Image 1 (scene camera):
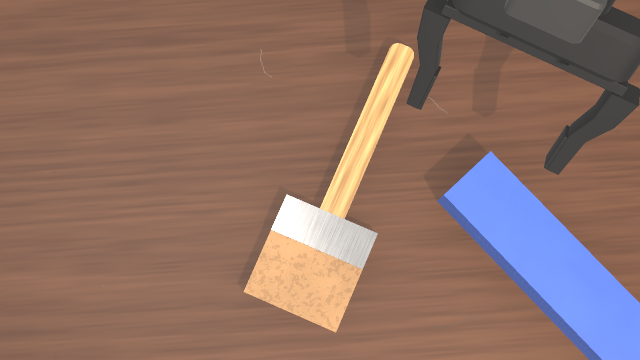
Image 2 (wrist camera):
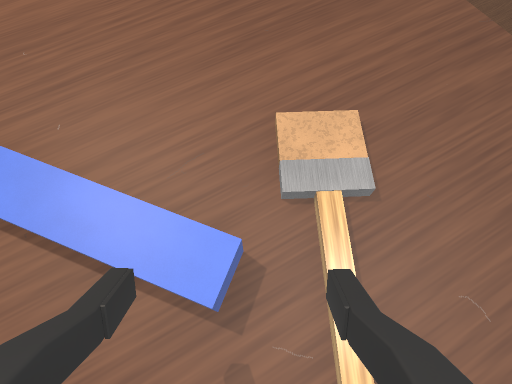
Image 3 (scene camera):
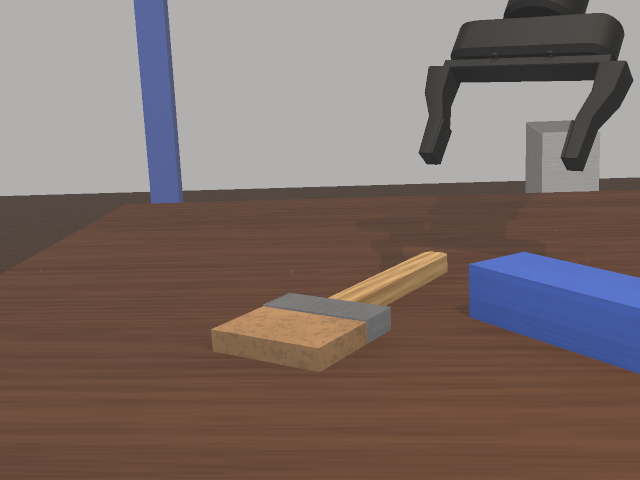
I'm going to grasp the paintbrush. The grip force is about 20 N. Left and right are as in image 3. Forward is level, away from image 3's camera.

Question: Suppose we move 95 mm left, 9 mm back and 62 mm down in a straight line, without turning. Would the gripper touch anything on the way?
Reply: No.
